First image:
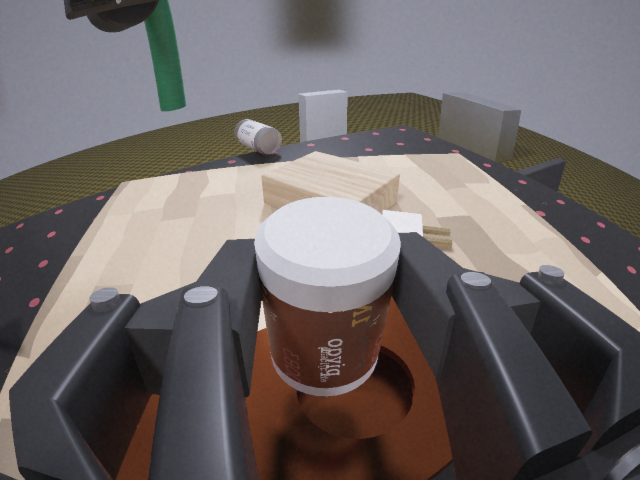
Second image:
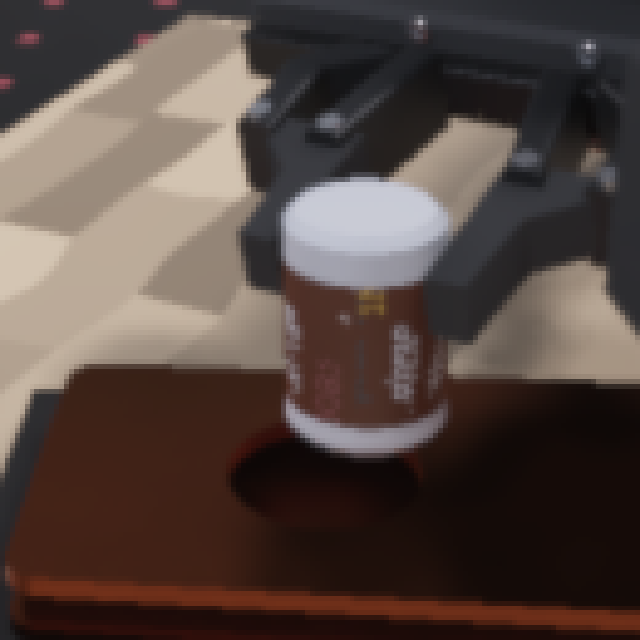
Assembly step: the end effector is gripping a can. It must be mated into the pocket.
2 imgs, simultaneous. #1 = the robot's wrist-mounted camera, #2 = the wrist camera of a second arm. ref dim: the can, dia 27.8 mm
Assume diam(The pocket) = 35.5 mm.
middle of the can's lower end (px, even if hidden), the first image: [324, 354]
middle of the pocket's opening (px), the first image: [356, 385]
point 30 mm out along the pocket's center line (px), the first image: [364, 317]
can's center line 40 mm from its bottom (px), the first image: [327, 228]
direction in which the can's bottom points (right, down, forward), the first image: [-0.01, 0.81, 0.58]
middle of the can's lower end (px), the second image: [365, 418]
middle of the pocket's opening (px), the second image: [324, 471]
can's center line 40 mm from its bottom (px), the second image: [365, 208]
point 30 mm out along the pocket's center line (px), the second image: [322, 326]
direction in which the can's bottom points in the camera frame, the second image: [0.05, 0.94, 0.33]
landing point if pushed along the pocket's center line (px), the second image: [365, 491]
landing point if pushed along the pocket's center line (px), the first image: [324, 383]
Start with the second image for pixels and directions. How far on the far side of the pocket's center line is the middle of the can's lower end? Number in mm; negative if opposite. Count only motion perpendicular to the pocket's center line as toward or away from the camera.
-5.8
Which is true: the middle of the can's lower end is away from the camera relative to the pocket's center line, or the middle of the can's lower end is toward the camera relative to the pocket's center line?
toward
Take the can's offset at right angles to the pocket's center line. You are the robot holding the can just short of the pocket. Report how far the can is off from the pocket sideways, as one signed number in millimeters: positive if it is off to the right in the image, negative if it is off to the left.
+7.4 mm
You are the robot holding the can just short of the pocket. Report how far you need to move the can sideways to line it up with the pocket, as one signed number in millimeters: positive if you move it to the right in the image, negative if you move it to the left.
-7.4 mm
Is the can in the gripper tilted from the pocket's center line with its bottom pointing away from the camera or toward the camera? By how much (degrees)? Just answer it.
toward, 2.0°
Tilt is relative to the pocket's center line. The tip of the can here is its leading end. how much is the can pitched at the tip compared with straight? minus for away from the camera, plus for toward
+2.0°
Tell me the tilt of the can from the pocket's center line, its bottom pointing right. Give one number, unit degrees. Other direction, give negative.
0.0
